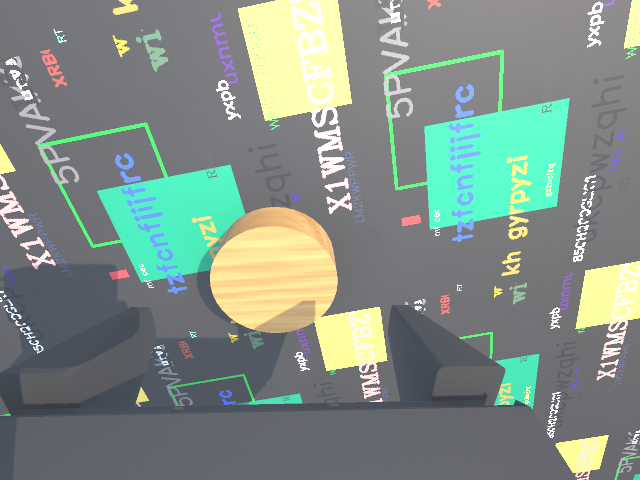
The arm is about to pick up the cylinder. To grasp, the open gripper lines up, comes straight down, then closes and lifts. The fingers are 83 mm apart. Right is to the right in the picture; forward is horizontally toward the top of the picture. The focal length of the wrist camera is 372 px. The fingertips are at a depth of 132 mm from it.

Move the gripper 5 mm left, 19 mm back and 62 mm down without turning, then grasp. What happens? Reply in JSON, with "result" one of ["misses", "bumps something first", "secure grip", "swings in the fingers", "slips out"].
{"result": "secure grip"}
